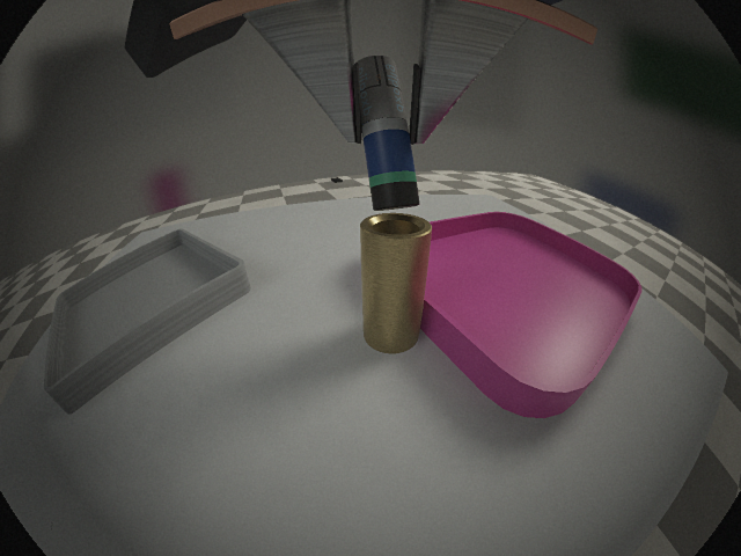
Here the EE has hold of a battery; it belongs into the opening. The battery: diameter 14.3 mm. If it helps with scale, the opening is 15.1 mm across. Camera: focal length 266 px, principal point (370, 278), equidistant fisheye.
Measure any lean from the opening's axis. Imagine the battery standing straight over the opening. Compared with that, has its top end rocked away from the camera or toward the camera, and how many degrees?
Away from the camera, 19 degrees.

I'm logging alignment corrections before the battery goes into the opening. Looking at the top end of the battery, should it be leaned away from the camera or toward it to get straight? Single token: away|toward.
toward

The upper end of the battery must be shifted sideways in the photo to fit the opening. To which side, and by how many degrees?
Right, 9°

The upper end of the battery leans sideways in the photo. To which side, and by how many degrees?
Left, 9°

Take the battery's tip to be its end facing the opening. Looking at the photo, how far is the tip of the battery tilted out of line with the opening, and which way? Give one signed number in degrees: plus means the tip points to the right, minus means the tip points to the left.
9°
